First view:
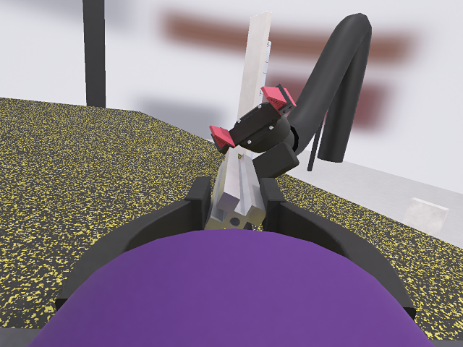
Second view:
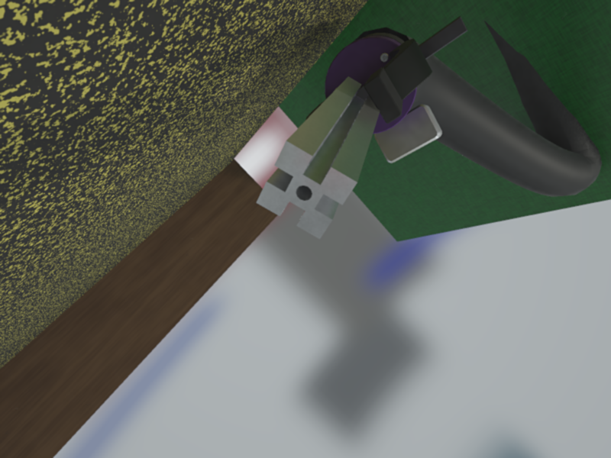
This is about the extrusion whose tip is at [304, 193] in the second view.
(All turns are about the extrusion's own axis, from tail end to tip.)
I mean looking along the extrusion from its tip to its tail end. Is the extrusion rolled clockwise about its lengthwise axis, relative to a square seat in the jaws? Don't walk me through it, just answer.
No
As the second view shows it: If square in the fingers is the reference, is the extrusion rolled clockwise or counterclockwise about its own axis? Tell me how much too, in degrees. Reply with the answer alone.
Counterclockwise, 26°
